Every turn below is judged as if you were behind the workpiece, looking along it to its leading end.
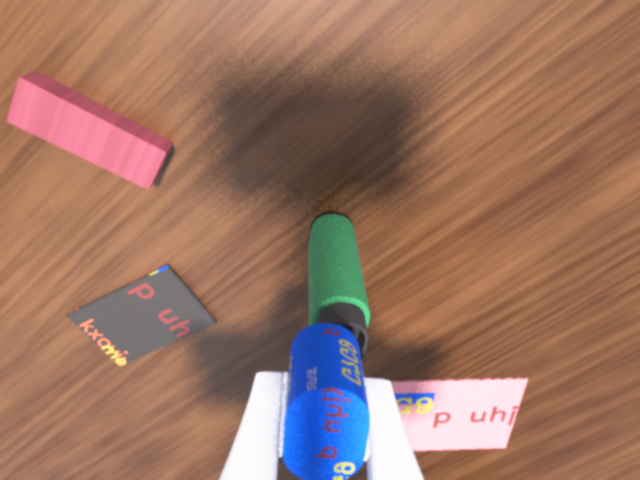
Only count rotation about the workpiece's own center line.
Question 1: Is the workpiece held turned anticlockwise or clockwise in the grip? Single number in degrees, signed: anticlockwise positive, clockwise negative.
2
